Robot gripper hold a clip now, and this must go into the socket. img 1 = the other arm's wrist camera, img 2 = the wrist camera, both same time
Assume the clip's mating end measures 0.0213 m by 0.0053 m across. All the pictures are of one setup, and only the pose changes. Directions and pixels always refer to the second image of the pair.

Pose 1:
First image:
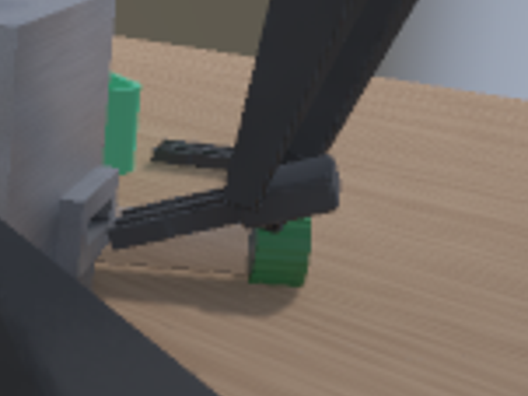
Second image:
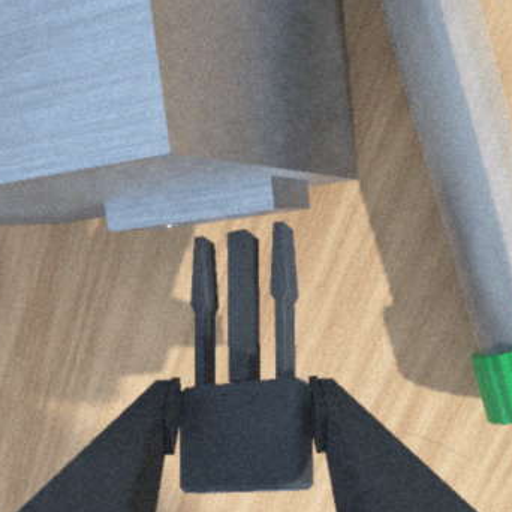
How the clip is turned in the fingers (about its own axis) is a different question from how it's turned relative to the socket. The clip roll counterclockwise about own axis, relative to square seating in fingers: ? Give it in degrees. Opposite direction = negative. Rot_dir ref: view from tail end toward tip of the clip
+26
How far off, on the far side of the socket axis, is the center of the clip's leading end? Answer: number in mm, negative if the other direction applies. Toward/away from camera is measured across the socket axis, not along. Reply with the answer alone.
+1

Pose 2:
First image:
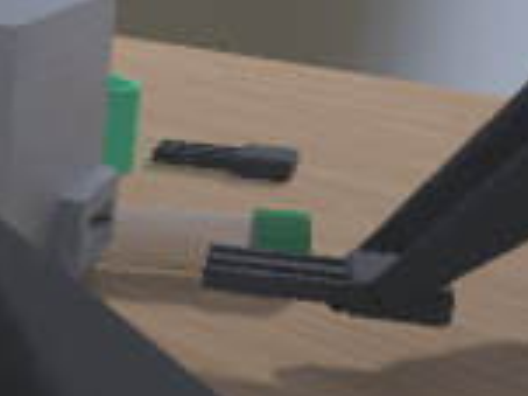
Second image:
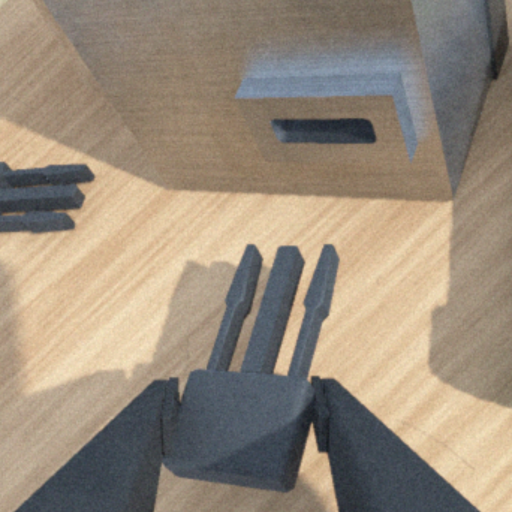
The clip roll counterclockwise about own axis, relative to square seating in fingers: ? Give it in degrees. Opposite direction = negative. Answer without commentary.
+22
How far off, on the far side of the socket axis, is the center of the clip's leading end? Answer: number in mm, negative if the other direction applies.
+6

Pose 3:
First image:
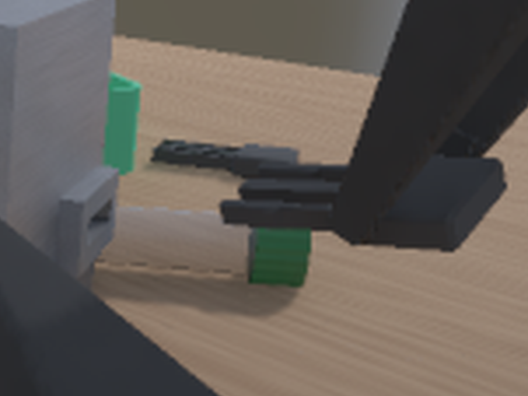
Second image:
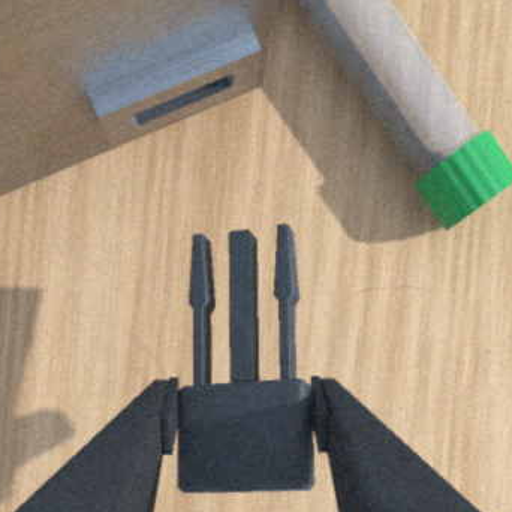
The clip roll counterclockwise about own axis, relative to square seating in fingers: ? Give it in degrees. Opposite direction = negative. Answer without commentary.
+17
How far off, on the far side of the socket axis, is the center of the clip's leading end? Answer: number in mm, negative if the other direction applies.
-11

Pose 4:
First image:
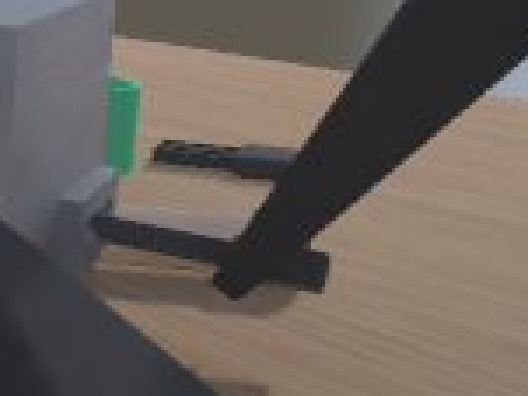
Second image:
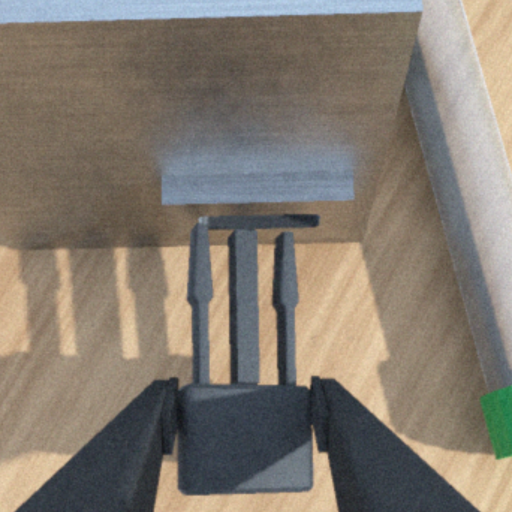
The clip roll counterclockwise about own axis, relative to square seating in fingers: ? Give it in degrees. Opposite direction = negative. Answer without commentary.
-18
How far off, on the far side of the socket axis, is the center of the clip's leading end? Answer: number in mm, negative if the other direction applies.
+1

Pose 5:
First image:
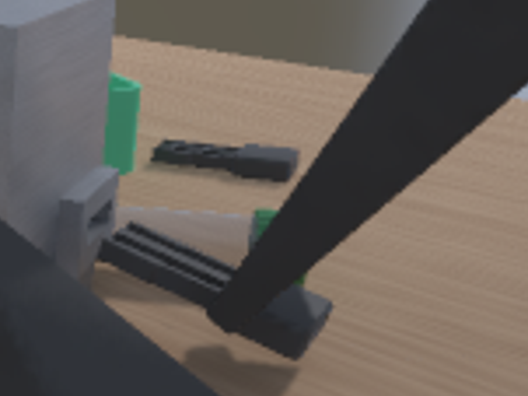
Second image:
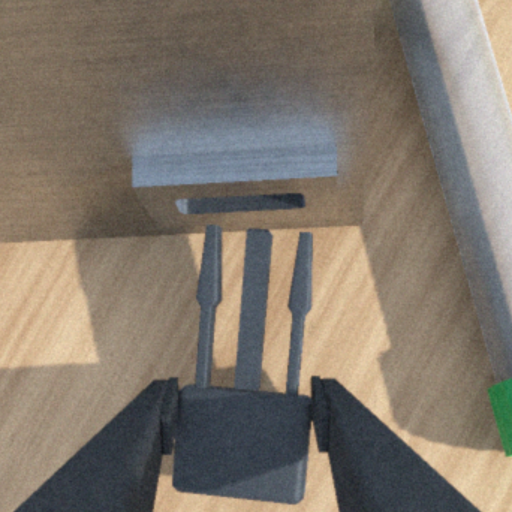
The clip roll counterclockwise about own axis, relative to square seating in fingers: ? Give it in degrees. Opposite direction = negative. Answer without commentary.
+8
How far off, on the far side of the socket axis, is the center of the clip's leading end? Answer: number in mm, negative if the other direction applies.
+4
